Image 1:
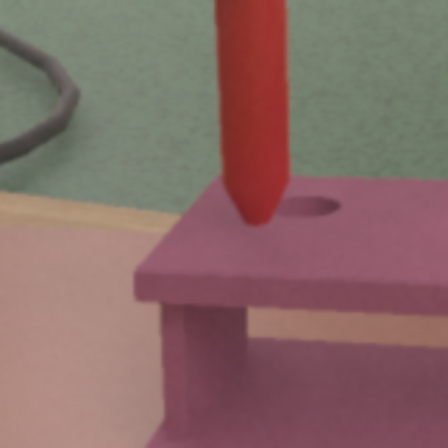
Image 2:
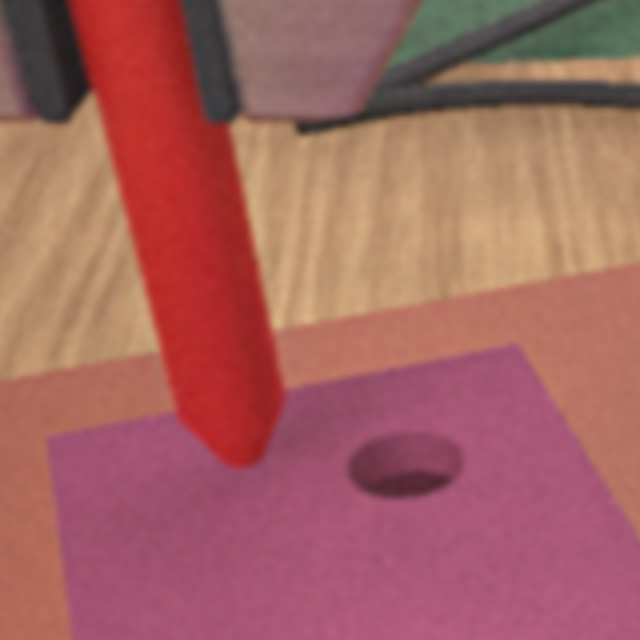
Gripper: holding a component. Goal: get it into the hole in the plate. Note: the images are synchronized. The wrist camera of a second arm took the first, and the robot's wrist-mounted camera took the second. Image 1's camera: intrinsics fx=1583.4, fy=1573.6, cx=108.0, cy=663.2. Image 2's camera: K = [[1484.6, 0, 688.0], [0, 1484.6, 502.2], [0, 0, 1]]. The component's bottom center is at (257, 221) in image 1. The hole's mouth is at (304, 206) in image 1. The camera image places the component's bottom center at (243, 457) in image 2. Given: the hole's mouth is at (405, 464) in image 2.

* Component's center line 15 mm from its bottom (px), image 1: (253, 95)
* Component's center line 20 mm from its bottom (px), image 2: (190, 224)
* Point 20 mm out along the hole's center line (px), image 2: (377, 237)
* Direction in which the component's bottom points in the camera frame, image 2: [0.01, 0.80, 0.59]
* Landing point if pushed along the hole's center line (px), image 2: (247, 473)
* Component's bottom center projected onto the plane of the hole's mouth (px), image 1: (257, 234)
